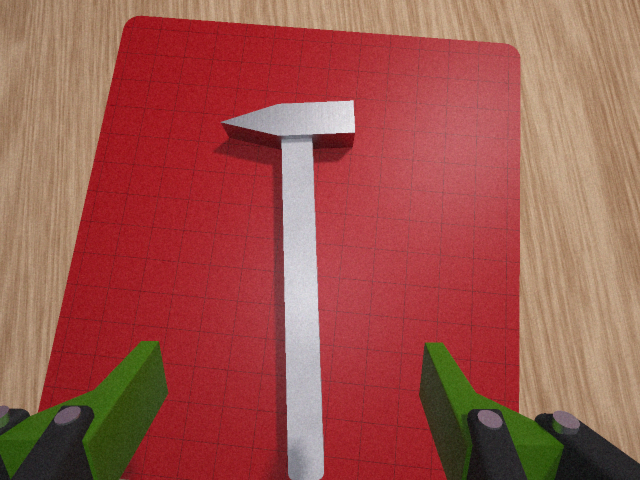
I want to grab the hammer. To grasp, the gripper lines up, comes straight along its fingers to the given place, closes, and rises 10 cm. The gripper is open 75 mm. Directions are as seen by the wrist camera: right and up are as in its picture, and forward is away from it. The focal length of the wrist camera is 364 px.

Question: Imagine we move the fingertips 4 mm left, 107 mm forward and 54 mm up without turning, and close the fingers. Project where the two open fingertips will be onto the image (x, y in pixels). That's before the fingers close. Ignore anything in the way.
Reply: (235, 212) and (363, 212)

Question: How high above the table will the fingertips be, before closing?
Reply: 11 mm

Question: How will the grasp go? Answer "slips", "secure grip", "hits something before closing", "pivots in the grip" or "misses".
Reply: secure grip
